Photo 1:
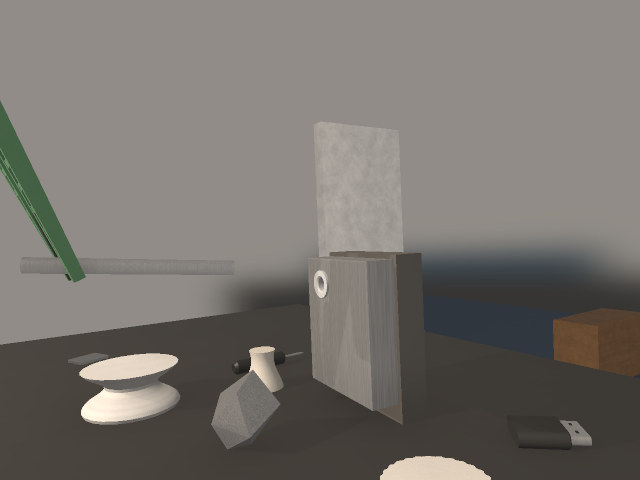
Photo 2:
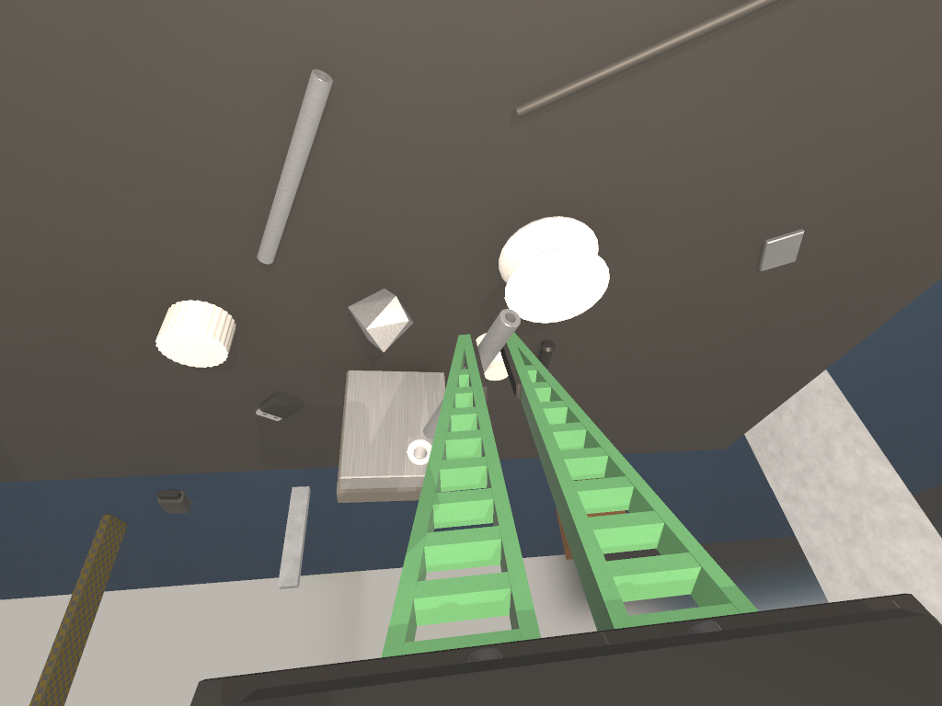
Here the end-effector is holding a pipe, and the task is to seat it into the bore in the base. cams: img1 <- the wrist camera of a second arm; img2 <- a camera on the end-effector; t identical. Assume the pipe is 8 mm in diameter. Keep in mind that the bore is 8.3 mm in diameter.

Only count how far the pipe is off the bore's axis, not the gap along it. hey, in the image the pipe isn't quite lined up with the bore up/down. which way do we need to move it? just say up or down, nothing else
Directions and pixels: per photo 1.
down
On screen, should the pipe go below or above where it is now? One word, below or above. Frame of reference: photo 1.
below
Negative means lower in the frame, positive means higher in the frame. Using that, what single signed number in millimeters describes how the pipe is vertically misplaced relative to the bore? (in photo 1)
+13.9 mm
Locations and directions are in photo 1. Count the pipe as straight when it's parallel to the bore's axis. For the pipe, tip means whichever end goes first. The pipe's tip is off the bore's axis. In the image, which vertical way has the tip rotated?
Down
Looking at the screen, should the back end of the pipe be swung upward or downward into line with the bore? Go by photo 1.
downward
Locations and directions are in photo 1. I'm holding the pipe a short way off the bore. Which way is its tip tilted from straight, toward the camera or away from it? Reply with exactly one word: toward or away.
toward
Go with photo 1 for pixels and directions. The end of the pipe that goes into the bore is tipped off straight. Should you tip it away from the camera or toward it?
away
